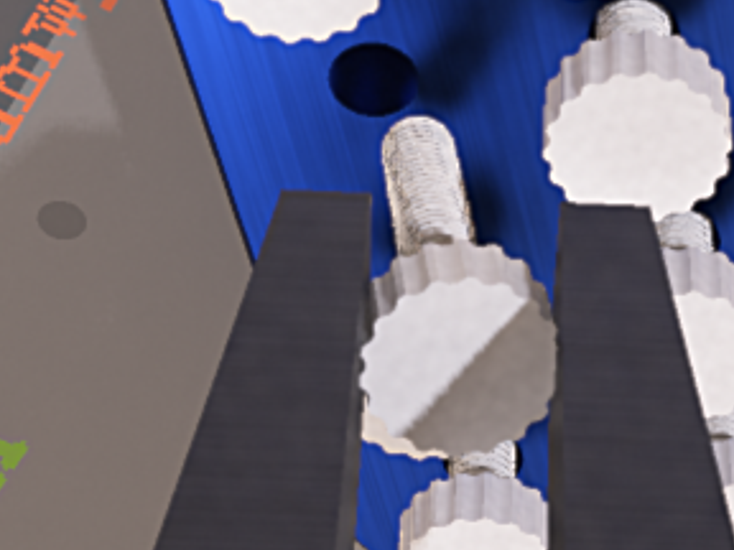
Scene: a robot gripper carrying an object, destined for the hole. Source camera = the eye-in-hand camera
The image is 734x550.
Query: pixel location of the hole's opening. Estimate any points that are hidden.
(373, 79)

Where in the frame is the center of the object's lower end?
(417, 147)

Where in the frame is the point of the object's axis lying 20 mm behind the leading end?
(452, 322)

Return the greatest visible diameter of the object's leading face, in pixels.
71 px

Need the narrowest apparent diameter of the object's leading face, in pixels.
63 px

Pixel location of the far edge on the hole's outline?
(371, 116)

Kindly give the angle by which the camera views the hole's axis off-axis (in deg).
35 deg

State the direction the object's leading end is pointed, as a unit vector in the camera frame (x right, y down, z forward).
[-0.09, -0.48, 0.87]

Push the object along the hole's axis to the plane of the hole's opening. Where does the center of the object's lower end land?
(420, 108)

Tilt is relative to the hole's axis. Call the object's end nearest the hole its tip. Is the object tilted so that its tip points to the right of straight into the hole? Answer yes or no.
no

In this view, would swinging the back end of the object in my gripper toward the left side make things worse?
No

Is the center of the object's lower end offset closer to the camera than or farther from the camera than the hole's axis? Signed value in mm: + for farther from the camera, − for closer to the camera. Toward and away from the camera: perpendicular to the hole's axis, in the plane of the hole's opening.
1.7

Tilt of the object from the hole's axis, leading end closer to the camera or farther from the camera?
farther

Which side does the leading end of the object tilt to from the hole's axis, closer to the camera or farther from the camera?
farther

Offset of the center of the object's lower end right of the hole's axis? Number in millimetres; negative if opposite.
2.7

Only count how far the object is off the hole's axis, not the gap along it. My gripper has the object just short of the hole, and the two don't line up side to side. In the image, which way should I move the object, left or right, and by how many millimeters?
Left, 2.7 mm
